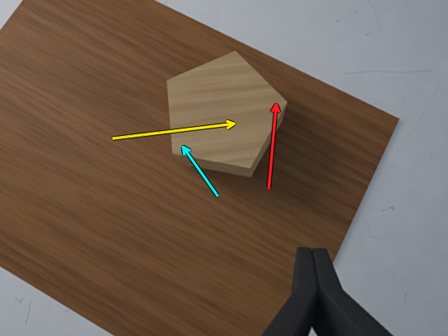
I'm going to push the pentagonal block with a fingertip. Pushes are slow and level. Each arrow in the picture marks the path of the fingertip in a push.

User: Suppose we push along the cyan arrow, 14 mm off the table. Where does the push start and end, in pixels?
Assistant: From (217, 195) to (183, 147)

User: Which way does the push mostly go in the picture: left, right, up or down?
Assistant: up

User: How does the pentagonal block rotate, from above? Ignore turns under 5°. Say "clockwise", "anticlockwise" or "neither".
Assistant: clockwise
